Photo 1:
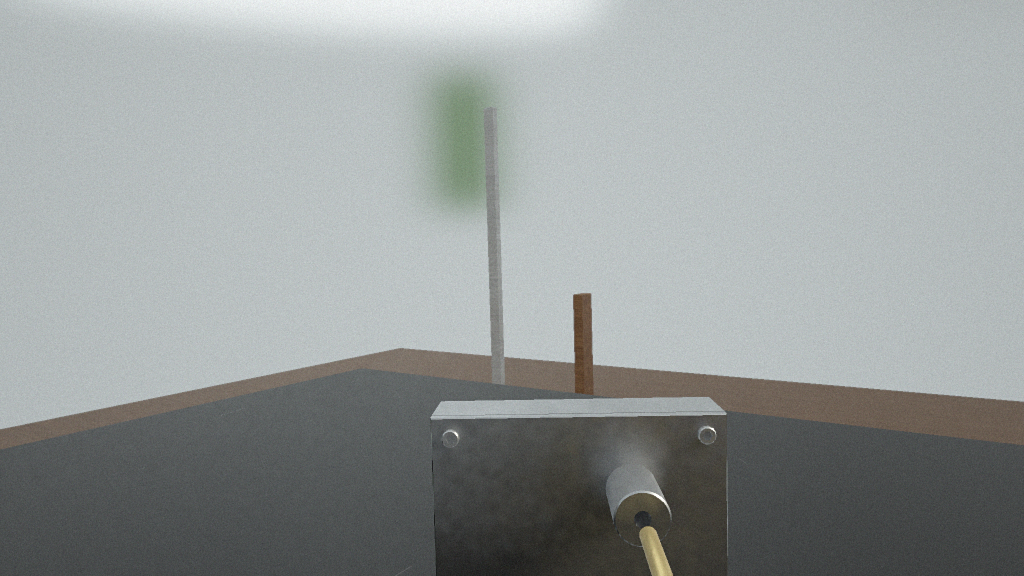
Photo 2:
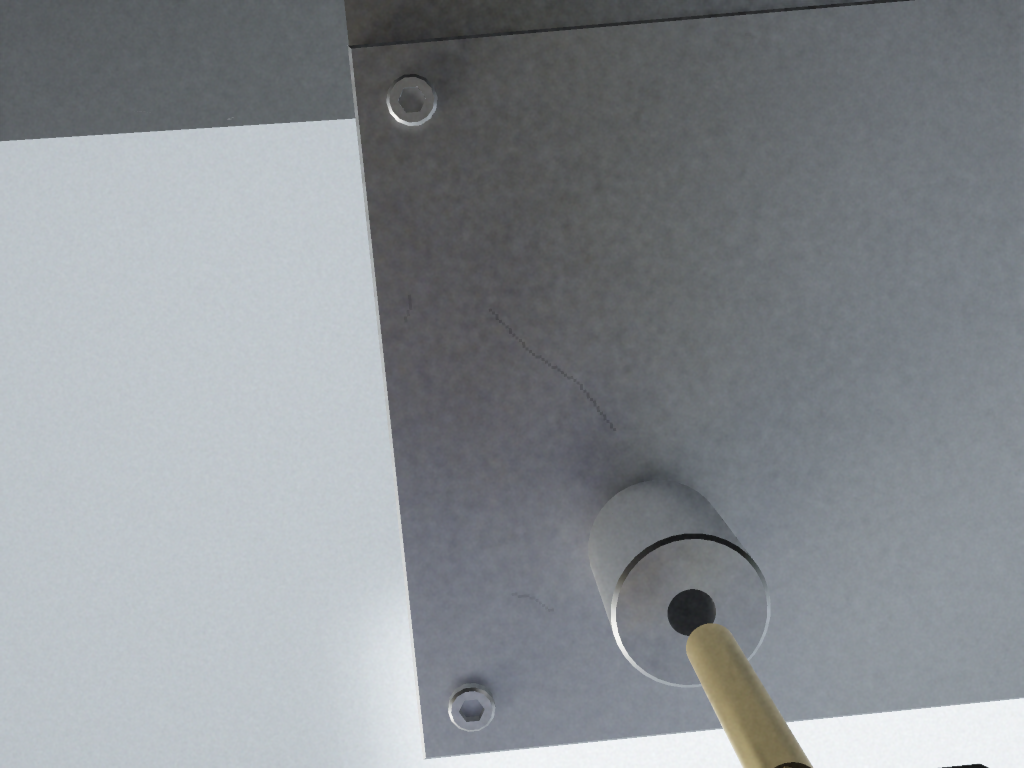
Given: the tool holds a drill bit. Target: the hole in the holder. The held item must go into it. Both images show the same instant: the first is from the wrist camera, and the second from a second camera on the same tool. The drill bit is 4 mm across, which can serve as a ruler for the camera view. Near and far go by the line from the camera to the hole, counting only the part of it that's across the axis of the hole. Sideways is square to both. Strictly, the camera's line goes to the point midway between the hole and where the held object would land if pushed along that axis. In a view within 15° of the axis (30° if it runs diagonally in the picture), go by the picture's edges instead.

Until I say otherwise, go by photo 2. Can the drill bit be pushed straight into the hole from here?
Yes. It's lined up and straight, so push it straight in.
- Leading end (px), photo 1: (647, 534)
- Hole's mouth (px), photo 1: (642, 519)
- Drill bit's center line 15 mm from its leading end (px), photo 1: (659, 567)
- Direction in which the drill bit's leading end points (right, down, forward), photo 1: [0.06, -0.06, 1.00]
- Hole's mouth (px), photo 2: (691, 612)
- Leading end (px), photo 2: (709, 645)
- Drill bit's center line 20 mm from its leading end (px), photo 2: (771, 756)
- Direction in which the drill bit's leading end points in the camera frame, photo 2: [-0.05, -0.16, 0.99]
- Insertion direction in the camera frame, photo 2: [-0.04, -0.17, 0.99]
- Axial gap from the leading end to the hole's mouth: 8 mm
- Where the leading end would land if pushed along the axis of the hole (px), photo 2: (692, 612)
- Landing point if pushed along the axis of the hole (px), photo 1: (642, 519)
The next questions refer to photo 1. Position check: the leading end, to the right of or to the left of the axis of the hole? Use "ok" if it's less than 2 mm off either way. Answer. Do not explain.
ok
